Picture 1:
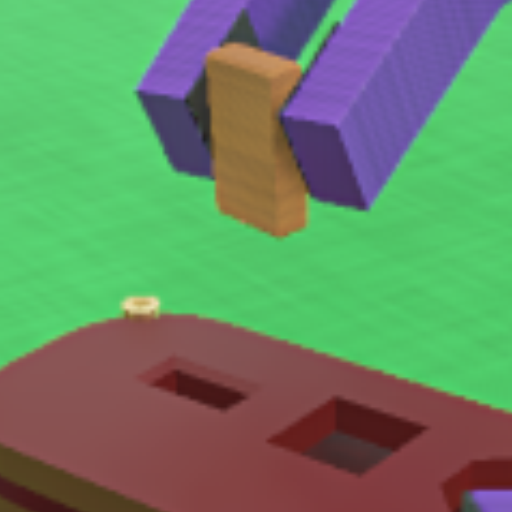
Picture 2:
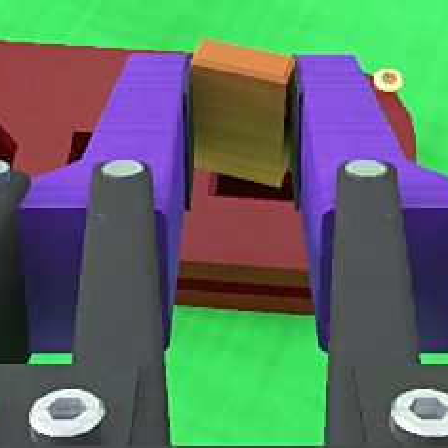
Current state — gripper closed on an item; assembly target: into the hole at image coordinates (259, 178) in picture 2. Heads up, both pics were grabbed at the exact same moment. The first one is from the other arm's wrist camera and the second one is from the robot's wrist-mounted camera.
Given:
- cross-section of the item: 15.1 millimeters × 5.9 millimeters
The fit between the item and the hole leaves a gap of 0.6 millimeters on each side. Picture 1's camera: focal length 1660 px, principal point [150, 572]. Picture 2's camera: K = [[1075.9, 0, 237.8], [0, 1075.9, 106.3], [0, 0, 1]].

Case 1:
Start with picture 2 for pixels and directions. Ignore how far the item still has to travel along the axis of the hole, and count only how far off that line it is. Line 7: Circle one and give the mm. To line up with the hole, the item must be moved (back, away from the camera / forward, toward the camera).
Back, away from the camera, 14.3 mm
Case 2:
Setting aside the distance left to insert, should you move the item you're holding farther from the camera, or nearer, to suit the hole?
Farther
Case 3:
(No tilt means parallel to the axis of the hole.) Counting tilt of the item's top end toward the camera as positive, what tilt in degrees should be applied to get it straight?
2.4°
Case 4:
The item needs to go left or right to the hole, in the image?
Right
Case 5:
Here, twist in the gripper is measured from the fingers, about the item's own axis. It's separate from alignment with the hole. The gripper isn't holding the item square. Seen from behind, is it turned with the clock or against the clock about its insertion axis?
It's turned with the clock.
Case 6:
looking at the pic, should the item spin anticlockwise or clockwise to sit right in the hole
anticlockwise
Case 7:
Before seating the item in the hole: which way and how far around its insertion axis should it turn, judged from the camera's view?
counterclockwise 11.5°
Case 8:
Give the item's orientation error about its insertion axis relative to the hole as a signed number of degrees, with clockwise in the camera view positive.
11.5°
